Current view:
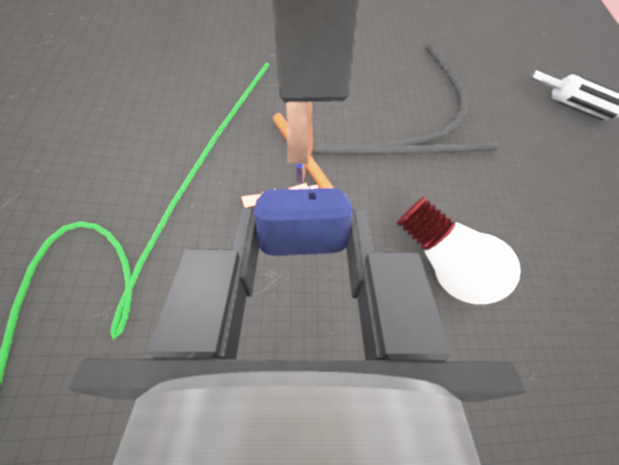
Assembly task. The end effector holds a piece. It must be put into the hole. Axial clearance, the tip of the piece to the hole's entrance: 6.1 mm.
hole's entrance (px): [312, 195]
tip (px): [300, 178]
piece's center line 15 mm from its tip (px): [300, 133]
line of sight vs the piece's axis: 48°
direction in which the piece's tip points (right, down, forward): [-0.01, 0.57, 0.82]
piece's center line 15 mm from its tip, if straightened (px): [300, 125]
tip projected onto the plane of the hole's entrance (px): [301, 196]
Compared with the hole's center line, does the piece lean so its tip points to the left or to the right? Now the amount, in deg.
0°
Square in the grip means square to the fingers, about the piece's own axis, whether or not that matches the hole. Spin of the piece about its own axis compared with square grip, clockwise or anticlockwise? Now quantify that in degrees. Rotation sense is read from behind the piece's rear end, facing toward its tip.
Hard to tell from this view: probably between 31° clockwise and 4° anticlockwise. I'd look again from closer, or from another side.
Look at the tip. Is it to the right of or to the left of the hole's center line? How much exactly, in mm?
left, 3.6 mm
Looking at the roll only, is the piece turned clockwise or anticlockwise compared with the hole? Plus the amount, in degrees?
Can't tell exactly from this view: probably between 21° clockwise and 14° anticlockwise. A closer look or another angle would help.
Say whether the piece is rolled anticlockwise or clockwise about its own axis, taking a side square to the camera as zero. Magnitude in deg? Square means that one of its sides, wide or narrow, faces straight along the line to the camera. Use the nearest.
Unclear from this view: probably between 32° clockwise and 3° anticlockwise. A closer look or another angle would help.
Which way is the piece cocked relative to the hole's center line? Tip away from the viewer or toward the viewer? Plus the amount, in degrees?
away, 16°
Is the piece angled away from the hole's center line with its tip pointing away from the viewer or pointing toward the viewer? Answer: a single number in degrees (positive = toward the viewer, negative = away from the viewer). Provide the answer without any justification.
-16
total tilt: 16°
